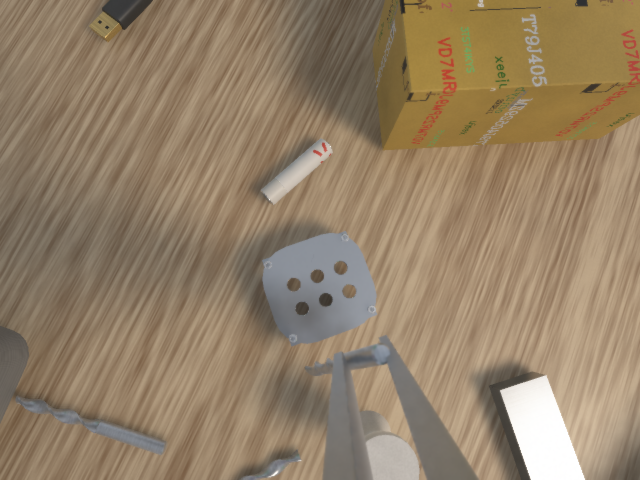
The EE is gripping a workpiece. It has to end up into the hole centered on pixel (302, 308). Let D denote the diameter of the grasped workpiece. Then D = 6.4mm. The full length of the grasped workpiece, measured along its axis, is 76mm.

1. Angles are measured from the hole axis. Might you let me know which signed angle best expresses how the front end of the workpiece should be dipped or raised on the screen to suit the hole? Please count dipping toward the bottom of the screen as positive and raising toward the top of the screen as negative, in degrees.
-11°
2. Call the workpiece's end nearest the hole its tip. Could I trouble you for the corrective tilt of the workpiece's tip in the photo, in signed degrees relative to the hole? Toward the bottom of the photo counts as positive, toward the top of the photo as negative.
-11°
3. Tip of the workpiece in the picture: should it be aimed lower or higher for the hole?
higher
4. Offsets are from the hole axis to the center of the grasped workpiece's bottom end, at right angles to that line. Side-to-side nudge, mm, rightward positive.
-4.2 mm
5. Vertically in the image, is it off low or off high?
Low
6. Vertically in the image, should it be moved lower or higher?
Higher
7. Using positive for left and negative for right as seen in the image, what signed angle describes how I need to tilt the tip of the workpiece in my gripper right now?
-16°
